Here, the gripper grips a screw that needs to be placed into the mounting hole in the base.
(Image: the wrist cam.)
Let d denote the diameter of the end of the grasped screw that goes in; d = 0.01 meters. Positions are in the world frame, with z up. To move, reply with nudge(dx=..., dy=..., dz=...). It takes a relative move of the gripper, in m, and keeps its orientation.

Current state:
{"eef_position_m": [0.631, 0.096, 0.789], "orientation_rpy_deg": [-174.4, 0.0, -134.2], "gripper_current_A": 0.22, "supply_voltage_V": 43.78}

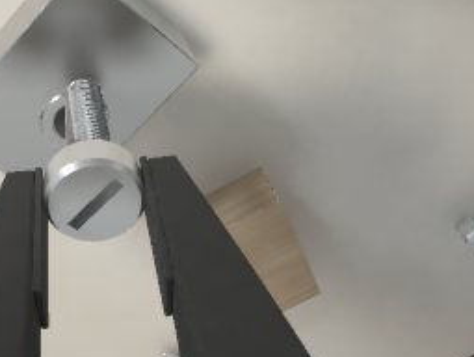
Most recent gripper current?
0.22 A
